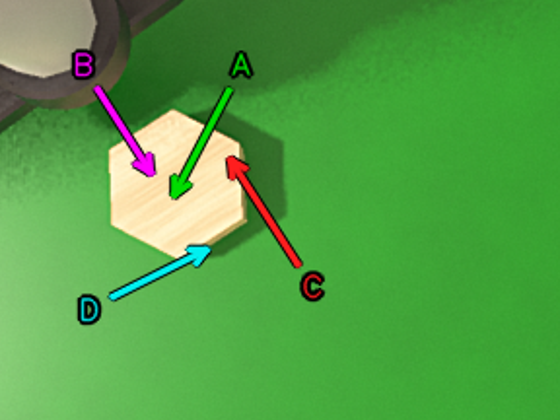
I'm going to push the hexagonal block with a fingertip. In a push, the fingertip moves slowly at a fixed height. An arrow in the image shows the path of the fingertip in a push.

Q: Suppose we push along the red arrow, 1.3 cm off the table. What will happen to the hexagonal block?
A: It slides, and turns counterclockwise by about 30° (seen from above).
